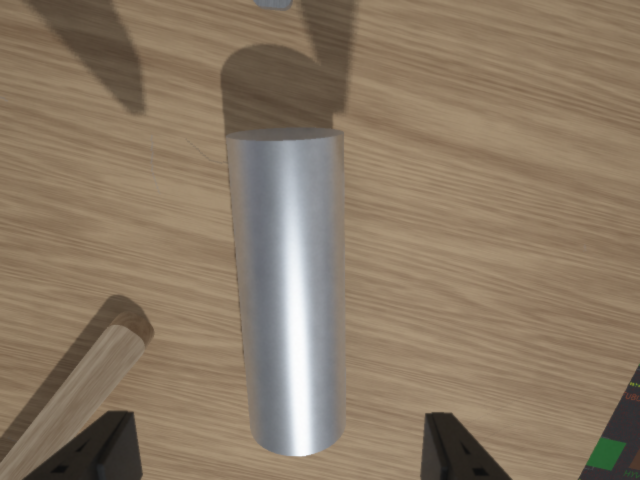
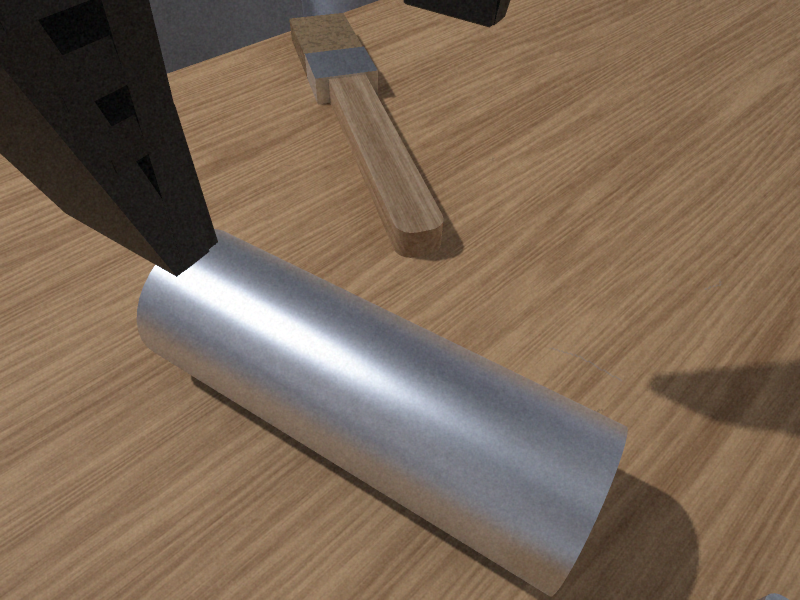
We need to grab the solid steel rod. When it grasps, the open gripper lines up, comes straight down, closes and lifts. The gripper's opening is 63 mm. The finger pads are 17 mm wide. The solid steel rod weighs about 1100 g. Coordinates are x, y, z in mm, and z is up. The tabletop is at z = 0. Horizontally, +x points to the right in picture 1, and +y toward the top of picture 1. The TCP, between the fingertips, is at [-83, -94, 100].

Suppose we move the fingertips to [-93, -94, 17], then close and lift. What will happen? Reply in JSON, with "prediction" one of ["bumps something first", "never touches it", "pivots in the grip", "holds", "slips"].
{"prediction": "holds"}

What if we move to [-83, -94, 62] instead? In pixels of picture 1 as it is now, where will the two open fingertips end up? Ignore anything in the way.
[185, 352] and [398, 353]

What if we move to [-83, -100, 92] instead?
[153, 440] and [414, 442]

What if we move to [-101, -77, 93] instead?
[64, 358] and [342, 359]

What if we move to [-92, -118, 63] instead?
[161, 421] and [364, 422]

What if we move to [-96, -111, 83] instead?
[120, 450] and [355, 451]
